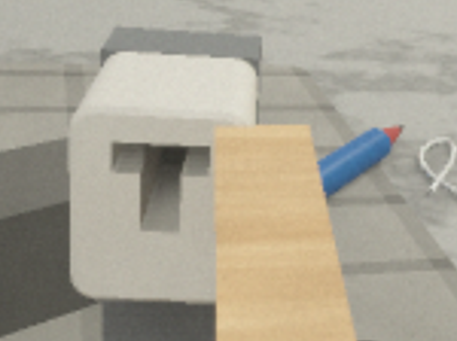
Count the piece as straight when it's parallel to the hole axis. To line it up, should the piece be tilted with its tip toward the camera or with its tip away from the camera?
Tilt it 2° with its tip away from the camera.
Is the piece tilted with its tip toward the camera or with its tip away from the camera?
It's tilted 2° with its tip toward the camera.
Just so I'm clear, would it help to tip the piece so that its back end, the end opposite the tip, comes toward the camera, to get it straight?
Yes
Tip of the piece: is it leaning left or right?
Left.
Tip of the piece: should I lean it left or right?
Right.
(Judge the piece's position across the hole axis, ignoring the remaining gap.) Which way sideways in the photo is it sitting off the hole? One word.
right
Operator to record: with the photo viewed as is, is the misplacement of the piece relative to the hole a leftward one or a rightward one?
Rightward
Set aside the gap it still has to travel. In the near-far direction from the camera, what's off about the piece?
It's too near the camera.
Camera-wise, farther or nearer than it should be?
Nearer
